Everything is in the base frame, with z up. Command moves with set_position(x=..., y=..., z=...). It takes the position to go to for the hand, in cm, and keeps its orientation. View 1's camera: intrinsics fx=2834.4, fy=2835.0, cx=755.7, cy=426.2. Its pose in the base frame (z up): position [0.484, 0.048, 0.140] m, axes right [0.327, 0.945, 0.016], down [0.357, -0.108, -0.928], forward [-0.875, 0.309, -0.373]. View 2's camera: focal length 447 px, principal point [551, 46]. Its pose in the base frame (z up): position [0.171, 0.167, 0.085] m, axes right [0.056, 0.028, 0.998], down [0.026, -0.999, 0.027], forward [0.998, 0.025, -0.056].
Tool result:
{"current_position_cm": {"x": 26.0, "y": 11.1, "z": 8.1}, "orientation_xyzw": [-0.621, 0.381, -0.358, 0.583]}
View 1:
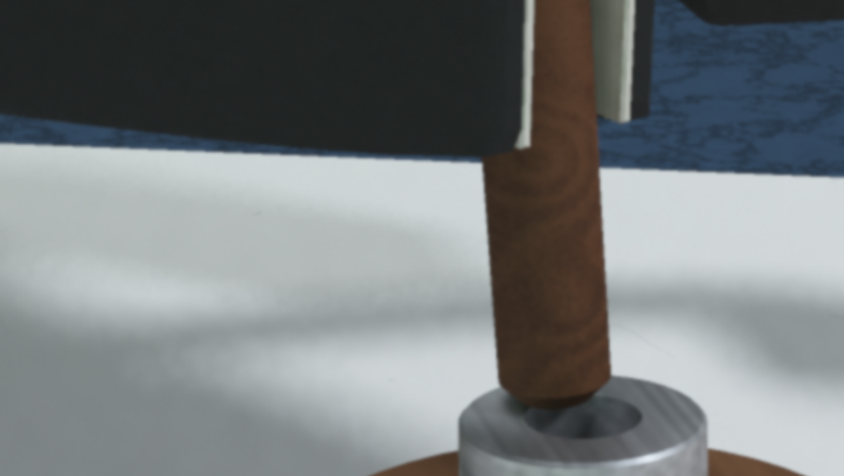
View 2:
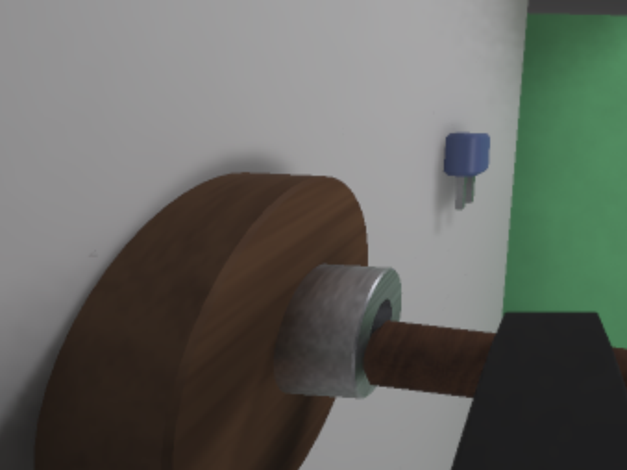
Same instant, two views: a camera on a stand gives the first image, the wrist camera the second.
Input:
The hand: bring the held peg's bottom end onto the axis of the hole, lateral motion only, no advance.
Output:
set_position(x=26.5, y=11.2, z=8.1)
